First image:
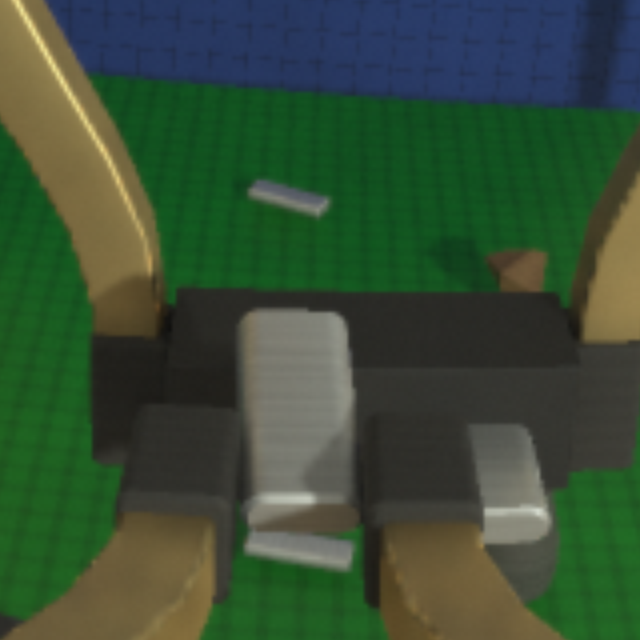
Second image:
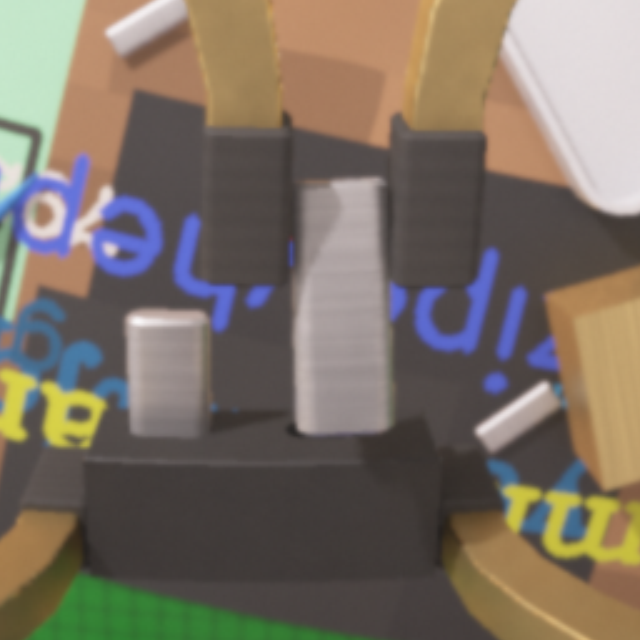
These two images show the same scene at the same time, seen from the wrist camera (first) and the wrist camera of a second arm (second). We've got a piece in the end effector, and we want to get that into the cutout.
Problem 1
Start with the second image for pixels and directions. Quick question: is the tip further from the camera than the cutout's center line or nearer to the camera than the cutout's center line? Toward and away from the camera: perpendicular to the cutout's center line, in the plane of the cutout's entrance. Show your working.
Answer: The second image: tip at (345, 430), cutout at (327, 429)
The first image: tip at (292, 326), cutout at (293, 442)
Let g be the gap along the axis, d the offset away from the second image's camera, and s the offset to the right in the second image
s ≈ 1.9 mm
In the second image it looks -0.1 mm out along the axis: 0.91 g + 0.42 d = -0.1
In the first image it looks -10.4 mm out along the axis: 0.55 g + 0.83 d - 0.09 s = -10.4
Solving: g = 8.0 mm, d = -17.6 mm
So: nearer

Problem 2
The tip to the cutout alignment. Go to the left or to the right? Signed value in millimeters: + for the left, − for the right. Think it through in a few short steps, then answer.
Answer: Tip at (345, 430), cutout at (327, 429)
Gap along the axis ≈ 8.3 mm
Pushed straight in, it lands at (343, 502)
Its miss has a component of 17.9 px to the right
Scale that way ≈ 9.3 px/mm
Offset = 17.9 / 9.3 = 1.9 mm
So: 1.9

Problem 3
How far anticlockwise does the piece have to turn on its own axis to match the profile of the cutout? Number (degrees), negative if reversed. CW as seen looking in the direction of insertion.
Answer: 1

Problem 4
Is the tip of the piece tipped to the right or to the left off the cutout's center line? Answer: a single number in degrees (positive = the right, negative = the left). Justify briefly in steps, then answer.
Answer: Tip at (345, 430)
20 mm back along its center line: (339, 230)
If it were straight, that would be at (349, 235)
The difference has a component of 9.6 px to the left
At about 10.63 px/mm, that's 9.6 / 10.63 = 0.9 mm
Its tail end leans asin(0.9 / 20) = 3° that way, so its tip points to the right
So: 3

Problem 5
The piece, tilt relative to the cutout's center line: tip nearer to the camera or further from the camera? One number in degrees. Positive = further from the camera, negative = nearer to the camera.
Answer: -7

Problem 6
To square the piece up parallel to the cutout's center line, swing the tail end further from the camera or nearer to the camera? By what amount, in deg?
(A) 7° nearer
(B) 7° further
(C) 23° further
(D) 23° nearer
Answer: A
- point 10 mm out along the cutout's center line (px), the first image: (293, 501)
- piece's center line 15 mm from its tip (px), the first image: (298, 436)
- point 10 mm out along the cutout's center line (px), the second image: (328, 350)
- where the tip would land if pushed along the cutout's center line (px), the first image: (292, 282)
